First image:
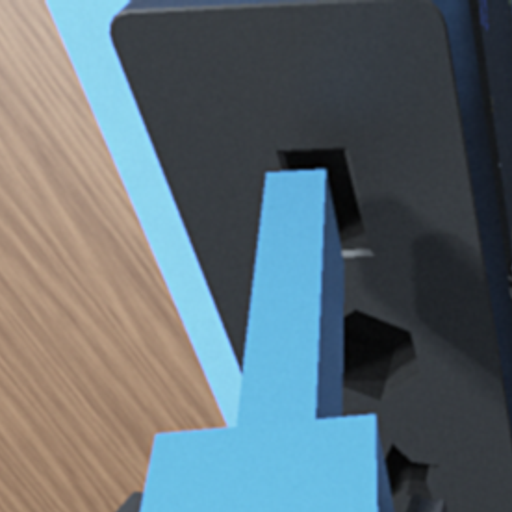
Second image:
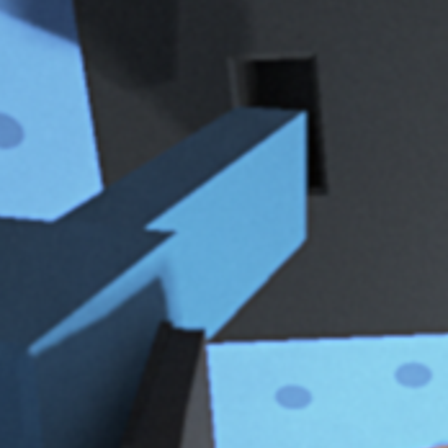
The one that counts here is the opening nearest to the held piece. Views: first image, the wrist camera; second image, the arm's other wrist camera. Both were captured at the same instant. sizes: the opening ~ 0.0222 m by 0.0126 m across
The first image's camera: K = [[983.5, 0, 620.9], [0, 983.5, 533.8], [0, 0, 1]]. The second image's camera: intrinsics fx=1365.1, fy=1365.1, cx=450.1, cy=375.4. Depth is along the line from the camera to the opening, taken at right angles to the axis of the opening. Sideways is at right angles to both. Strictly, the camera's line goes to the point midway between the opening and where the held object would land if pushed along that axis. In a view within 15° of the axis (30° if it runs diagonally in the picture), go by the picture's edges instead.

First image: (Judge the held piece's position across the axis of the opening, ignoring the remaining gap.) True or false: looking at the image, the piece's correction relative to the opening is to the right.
True
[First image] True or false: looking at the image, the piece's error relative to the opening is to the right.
False
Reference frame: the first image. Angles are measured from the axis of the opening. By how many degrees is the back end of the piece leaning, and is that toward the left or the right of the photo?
10°, toward the right.
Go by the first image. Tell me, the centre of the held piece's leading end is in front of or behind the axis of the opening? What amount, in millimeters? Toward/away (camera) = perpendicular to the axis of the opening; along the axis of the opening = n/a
in front, 3.1 mm
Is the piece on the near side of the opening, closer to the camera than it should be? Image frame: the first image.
Yes
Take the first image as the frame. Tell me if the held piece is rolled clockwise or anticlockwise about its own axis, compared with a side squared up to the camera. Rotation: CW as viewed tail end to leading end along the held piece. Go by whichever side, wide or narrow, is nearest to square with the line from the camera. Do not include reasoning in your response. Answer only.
anticlockwise
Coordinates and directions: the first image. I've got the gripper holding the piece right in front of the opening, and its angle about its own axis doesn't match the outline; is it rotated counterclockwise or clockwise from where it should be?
It's rotated 4° clockwise from where it should be.
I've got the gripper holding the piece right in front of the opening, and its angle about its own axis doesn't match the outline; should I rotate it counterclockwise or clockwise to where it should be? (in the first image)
Rotate it 4° counterclockwise.
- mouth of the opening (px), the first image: x=327, y=205
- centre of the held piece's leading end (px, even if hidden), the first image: x=307, y=217
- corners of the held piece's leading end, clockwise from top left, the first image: x=273, y=174, x=321, y=172, x=338, y=256, x=294, y=259
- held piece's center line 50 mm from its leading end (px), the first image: x=297, y=375
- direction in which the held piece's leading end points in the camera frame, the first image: [-0.18, -0.73, 0.66]
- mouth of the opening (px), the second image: x=278, y=127
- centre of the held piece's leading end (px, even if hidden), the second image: x=273, y=172
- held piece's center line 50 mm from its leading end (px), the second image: x=156, y=267
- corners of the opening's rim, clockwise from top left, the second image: x=233, y=61, x=310, y=58, x=322, y=189, x=248, y=192
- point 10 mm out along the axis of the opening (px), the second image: x=271, y=143
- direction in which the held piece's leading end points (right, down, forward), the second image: [0.18, -0.38, 0.91]
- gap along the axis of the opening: 12.8 mm
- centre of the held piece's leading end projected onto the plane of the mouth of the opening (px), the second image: x=282, y=150
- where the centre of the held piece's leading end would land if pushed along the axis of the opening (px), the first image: x=320, y=187
